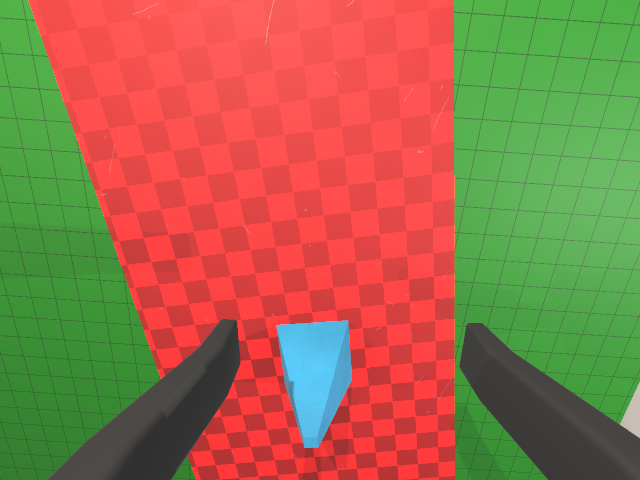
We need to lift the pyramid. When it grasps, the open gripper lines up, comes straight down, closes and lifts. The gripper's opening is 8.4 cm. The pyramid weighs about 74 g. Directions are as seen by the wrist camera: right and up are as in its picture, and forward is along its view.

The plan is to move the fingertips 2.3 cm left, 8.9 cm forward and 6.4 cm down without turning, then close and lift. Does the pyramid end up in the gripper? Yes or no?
Yes

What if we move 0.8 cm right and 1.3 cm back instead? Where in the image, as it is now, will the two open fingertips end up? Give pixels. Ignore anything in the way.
(253, 355) and (505, 360)

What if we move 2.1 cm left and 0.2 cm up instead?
(182, 336) and (406, 340)

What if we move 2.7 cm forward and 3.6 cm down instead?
(254, 400) and (435, 403)

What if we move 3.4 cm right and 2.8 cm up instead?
(329, 267) and (554, 270)
